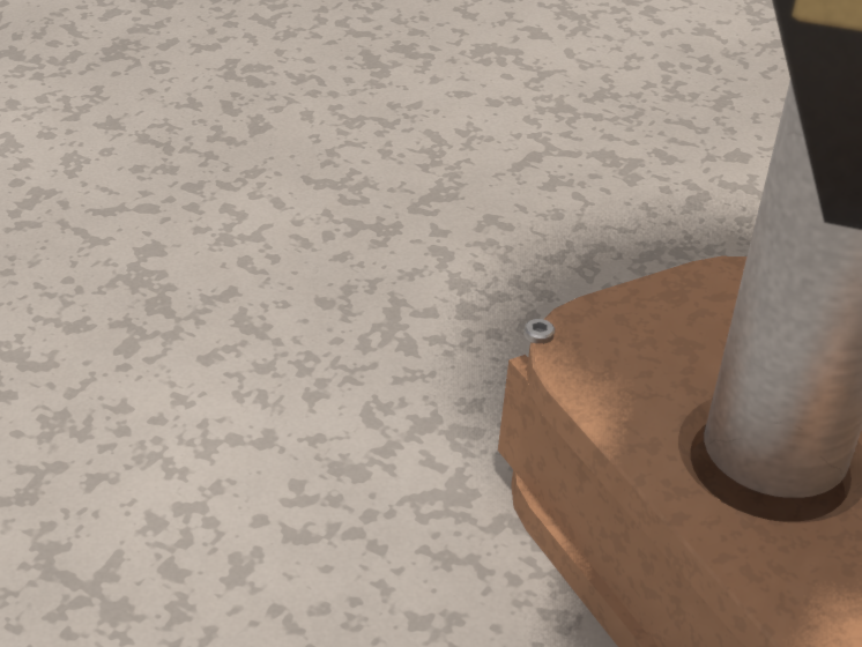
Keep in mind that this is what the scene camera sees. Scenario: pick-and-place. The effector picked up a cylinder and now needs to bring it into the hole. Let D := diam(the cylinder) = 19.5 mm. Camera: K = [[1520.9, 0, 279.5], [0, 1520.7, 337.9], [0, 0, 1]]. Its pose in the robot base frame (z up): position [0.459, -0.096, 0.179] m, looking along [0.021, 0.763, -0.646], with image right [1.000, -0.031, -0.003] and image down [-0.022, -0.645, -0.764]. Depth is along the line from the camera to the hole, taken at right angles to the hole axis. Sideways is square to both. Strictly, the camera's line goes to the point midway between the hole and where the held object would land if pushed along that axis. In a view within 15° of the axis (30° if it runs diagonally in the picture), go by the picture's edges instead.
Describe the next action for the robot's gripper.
It's lined up and straight, so push it straight in.

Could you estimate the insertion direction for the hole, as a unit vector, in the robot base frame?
[0.00, 0.00, -1.00]

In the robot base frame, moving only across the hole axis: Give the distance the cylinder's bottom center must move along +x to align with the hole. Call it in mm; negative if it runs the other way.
-0.2

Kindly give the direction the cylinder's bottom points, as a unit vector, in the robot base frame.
[0.00, 0.00, -1.00]

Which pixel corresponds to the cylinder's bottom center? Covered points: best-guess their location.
[776, 446]

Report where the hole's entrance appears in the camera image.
[773, 454]

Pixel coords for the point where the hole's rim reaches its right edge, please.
[853, 477]

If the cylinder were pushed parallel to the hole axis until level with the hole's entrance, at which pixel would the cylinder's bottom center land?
[774, 453]
